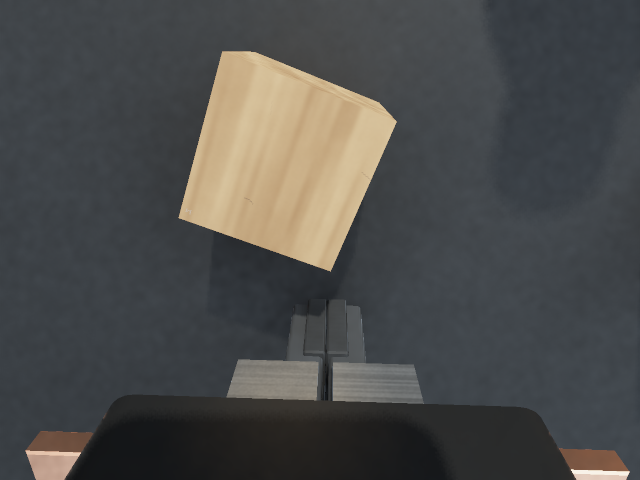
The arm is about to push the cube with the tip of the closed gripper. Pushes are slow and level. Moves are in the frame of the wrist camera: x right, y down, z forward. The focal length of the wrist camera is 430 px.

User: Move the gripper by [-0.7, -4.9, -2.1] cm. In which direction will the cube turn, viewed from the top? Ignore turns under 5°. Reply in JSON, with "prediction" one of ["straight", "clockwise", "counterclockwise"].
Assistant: {"prediction": "counterclockwise"}
